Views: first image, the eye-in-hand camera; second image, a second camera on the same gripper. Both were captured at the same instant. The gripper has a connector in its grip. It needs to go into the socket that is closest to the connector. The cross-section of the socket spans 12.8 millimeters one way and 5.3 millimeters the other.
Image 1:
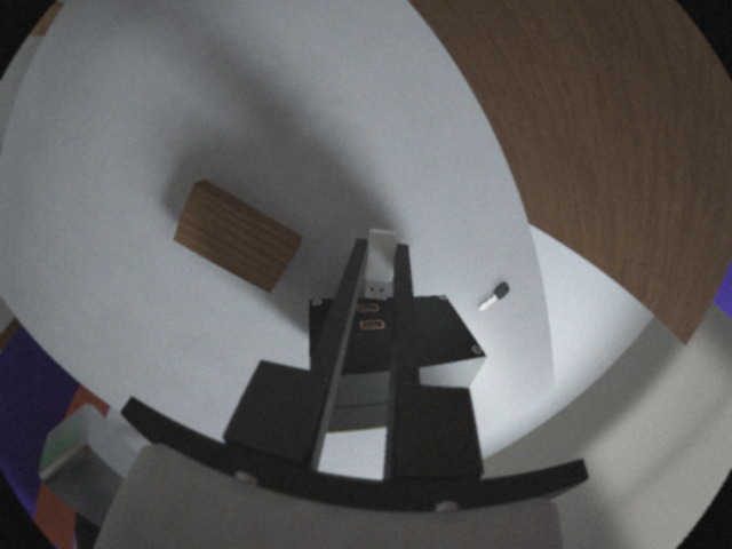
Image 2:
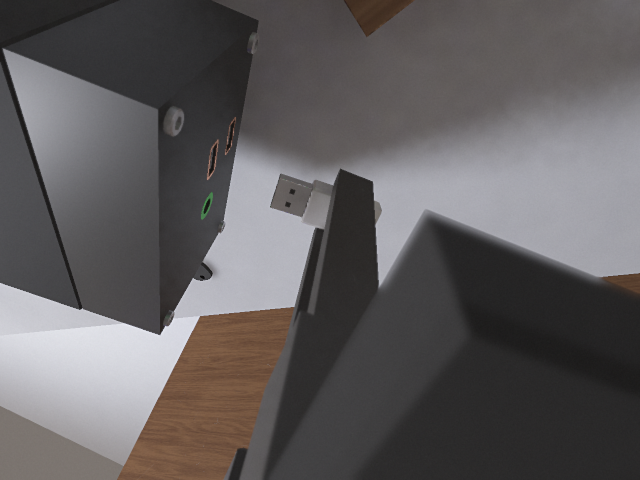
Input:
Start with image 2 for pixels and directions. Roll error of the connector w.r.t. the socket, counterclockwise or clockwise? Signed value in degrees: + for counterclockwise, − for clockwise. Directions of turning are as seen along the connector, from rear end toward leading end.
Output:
-15.9

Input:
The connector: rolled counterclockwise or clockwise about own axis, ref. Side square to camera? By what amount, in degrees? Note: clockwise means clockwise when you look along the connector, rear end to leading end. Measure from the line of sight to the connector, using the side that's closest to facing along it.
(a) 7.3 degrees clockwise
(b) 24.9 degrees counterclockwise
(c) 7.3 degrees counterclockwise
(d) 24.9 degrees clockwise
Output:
b

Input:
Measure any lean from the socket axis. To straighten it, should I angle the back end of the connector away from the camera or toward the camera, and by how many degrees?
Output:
Toward the camera, 5.7 degrees

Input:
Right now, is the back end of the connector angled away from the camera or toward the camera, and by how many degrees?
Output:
Away from the camera, 5.7 degrees

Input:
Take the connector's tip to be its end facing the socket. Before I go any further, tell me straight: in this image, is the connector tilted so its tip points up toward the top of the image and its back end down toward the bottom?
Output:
No

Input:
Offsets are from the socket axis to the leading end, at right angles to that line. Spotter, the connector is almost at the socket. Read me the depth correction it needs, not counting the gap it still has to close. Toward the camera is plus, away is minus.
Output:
-4.2 mm

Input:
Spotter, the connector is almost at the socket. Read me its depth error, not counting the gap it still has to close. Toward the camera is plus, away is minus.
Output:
+4.2 mm
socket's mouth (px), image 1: [372, 324]
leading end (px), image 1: [376, 297]
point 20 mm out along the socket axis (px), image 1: [375, 299]
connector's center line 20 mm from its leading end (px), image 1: [379, 263]
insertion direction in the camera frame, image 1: [-0.09, 0.86, 0.50]
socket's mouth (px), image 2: [212, 160]
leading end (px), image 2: [275, 190]
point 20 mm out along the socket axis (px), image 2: [265, 180]
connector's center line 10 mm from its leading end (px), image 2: [302, 199]
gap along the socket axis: 24.7 mm
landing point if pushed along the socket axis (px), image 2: [207, 164]
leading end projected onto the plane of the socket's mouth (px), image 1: [371, 329]
